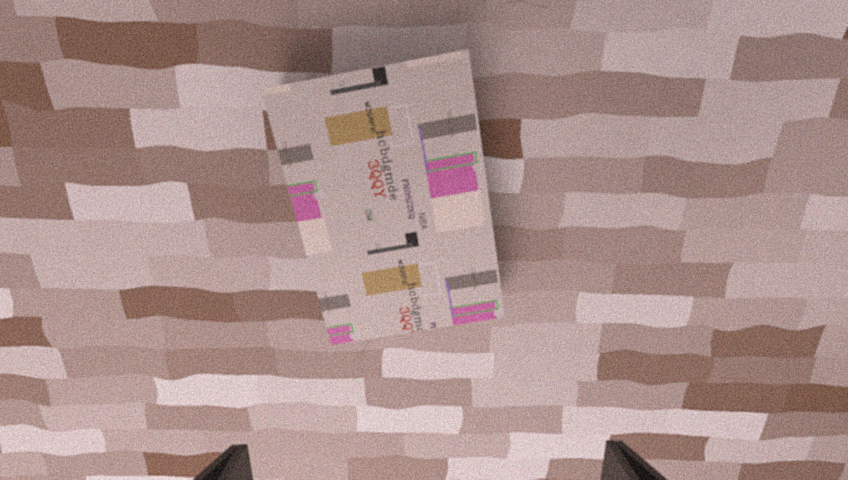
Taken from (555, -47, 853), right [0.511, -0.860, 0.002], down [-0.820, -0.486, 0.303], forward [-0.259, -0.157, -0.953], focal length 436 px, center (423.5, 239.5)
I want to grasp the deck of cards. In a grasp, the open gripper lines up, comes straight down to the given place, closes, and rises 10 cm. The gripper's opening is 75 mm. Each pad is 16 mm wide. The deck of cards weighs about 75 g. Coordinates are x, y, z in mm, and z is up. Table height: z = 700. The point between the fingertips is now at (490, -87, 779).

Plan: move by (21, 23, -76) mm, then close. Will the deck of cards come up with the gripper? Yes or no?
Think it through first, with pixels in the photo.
Open fingertips: (296, 236) and (503, 233)
Their height above the table: 3 mm
Way in: clear.
The fingers overlap it by 15 mm from their tips.
Width at the pads: 65 mm
Once gripped, the pads press on it about 10° from head-on.
Weight: about 75 g
Center of mass: (394, 206), 12 mm horizontally from the middle of where it's gripped
The pads can hold that.
Answer: Yes

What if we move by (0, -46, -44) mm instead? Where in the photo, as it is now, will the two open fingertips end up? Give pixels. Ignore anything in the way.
(432, 422) and (661, 419)

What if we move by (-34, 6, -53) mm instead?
(253, 410) and (467, 408)

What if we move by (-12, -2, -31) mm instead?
(283, 418) and (540, 416)
